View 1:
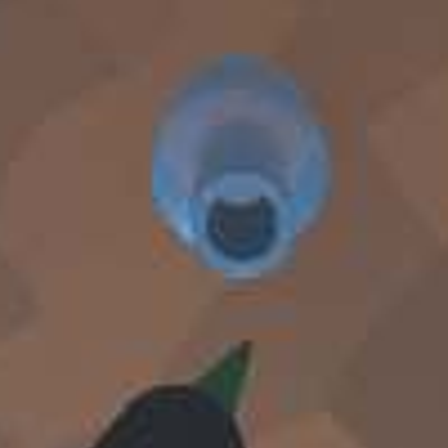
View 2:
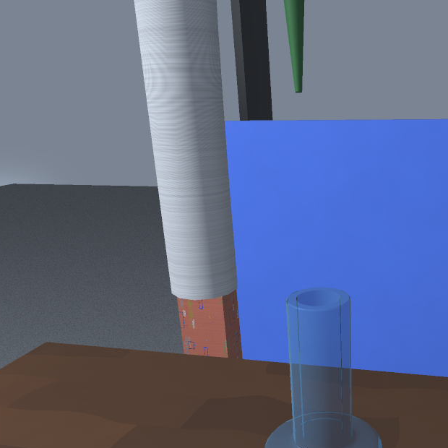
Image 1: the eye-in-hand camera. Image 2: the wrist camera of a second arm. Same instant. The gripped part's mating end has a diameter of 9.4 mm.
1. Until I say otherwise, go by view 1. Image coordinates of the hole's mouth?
x=242, y=225

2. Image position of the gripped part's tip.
x=246, y=347

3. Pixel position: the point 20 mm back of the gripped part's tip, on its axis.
x=223, y=383

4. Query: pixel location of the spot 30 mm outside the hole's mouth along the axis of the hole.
x=244, y=266

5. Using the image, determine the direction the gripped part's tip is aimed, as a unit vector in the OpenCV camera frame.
[0.17, 0.08, 0.98]

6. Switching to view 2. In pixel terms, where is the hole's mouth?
x=318, y=297

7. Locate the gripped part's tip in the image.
x=298, y=92

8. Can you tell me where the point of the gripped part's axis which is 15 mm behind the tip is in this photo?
x=295, y=33

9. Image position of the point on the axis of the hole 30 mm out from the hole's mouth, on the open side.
x=314, y=201

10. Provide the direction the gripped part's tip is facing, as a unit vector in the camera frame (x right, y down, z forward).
[0.04, 0.99, 0.14]

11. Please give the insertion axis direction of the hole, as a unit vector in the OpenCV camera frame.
[0.01, 0.95, 0.32]

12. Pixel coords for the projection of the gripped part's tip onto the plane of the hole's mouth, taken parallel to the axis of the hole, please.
x=307, y=300

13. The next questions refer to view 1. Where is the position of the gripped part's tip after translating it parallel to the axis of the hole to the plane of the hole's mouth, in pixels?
x=241, y=245

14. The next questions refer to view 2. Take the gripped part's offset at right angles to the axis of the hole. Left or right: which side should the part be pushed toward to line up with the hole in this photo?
right

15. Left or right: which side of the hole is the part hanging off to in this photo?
left

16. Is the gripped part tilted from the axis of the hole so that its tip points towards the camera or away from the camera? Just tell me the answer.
Towards

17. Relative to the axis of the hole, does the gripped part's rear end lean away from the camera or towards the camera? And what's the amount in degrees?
11° away

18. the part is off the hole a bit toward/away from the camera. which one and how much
toward, 1.6 mm

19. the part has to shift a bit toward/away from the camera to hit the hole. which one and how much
away, 1.6 mm
